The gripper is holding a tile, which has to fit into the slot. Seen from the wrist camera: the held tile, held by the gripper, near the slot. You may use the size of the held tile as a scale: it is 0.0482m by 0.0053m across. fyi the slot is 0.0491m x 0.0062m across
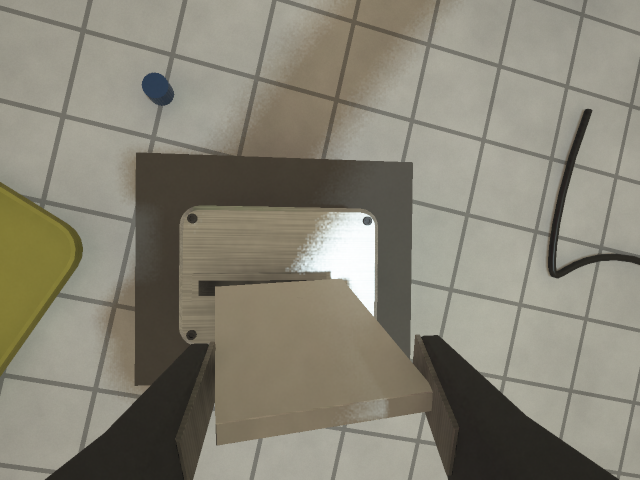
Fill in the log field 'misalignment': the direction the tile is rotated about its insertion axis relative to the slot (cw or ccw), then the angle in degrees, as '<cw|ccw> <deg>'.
ccw 2
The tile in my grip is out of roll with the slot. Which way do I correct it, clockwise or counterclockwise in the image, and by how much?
Clockwise, by 2°.
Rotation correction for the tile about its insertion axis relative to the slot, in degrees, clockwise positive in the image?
+2
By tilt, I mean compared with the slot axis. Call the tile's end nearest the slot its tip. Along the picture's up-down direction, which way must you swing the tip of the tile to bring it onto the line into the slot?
Downward
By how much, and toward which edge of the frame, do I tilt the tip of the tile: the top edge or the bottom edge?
14° toward the bottom edge
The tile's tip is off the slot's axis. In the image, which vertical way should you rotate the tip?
Down
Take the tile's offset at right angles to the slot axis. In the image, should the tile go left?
Yes
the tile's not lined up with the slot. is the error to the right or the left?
to the right
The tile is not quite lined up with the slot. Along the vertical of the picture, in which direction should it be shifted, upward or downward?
Downward
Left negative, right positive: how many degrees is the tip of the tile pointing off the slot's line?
-7°
